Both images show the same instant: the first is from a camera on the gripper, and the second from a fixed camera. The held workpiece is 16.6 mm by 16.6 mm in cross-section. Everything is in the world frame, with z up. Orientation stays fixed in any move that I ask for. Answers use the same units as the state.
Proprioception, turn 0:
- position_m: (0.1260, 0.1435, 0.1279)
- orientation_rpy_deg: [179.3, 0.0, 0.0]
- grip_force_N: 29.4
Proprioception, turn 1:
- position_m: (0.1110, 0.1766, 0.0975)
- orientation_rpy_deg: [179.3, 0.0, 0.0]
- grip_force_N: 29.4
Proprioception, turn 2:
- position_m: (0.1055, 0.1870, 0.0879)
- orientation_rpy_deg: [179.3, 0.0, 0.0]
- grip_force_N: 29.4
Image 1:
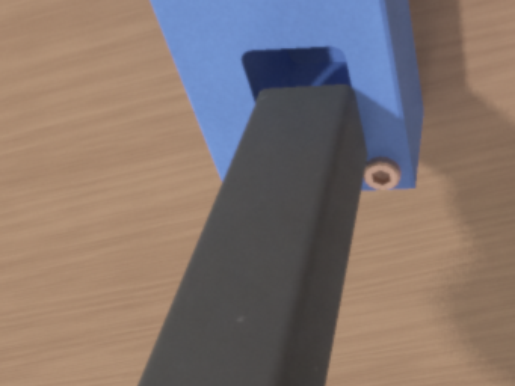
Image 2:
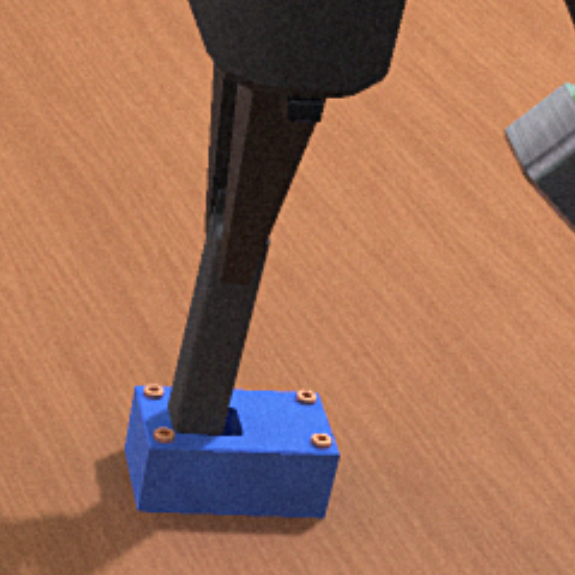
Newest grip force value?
29.4 N
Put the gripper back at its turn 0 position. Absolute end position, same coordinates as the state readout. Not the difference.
(0.1260, 0.1435, 0.1279)
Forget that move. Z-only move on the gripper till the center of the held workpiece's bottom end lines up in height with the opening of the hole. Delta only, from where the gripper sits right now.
(0.0000, 0.0000, -0.0005)
